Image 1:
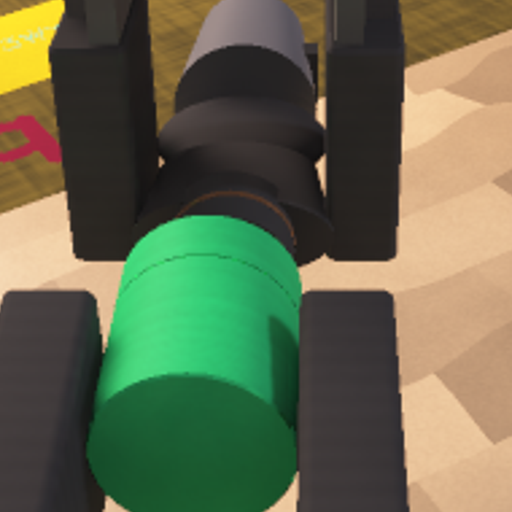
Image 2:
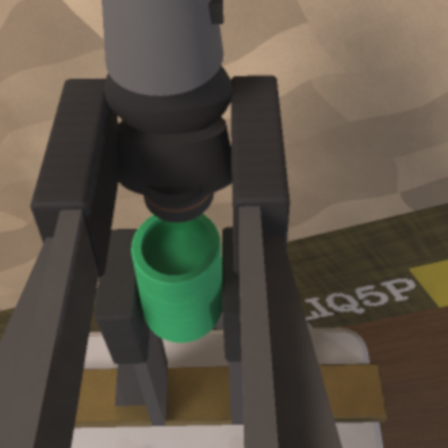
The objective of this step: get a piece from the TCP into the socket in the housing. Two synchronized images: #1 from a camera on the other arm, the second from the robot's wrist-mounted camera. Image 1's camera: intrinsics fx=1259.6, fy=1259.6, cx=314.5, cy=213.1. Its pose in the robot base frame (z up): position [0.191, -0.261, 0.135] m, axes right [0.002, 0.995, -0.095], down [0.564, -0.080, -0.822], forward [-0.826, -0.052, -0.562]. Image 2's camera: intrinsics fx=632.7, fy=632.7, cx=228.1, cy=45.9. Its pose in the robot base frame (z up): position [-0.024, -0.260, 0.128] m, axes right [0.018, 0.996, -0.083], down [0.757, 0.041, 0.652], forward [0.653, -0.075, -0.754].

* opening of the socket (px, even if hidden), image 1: (211,288)
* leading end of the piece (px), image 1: (229,268)
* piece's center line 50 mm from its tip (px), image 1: (250,64)
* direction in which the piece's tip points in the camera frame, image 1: [0.00, 0.55, -0.84]
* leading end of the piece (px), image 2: (179,194)
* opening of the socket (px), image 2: (176,243)
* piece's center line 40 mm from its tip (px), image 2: (163,37)
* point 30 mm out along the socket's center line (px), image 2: (164,144)
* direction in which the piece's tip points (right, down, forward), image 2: [0.01, 0.77, 0.64]
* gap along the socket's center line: 9.9 mm
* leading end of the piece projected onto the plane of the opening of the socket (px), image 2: (182,223)
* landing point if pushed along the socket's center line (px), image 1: (224,324)

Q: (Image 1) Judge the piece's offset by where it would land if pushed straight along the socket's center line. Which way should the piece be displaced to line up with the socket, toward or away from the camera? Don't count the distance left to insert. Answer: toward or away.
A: toward

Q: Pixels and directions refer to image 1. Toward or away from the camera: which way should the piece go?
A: Toward the camera
